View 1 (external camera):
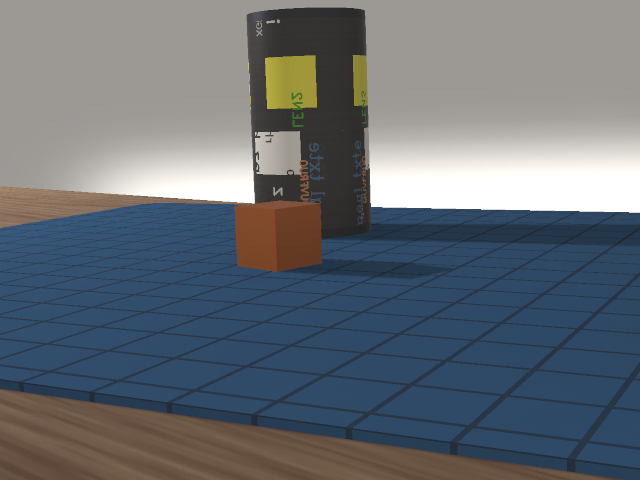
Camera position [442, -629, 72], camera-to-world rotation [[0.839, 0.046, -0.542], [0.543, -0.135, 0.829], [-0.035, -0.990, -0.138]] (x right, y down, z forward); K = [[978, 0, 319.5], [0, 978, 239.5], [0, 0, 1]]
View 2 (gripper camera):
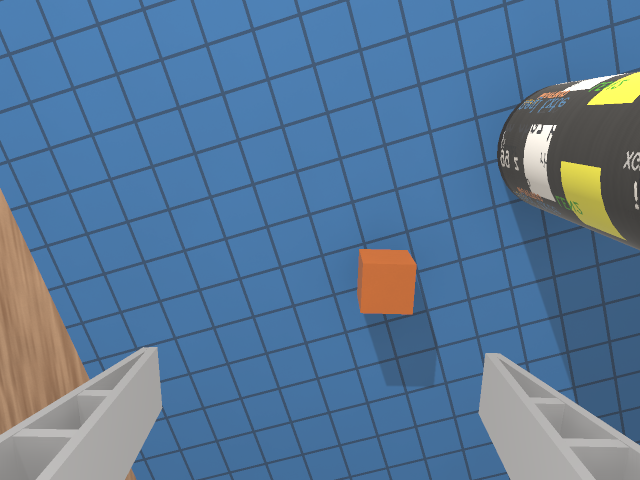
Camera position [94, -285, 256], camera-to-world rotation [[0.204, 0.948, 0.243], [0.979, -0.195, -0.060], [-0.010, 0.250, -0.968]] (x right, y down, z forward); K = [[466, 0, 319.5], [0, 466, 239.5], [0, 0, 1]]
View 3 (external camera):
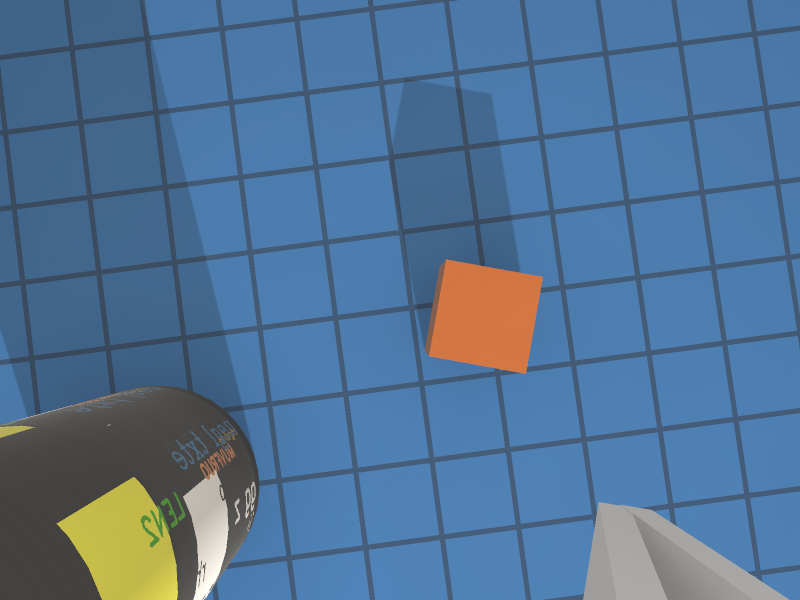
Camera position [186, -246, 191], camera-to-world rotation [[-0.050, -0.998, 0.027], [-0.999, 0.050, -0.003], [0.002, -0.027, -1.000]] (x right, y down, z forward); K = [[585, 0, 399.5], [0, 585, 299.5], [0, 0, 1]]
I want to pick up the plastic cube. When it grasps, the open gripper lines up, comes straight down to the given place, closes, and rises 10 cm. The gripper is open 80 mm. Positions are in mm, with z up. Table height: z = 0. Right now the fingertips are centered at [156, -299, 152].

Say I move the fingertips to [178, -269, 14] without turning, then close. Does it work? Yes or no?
Yes

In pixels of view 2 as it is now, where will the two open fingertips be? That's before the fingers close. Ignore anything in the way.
[311, 266] and [458, 269]

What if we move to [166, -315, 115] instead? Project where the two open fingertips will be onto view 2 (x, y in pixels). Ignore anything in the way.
[160, 352] and [400, 357]

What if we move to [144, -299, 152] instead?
[146, 335] and [476, 341]

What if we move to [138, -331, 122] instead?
[78, 294] and [339, 298]

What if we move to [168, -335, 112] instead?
[108, 363] and [340, 367]
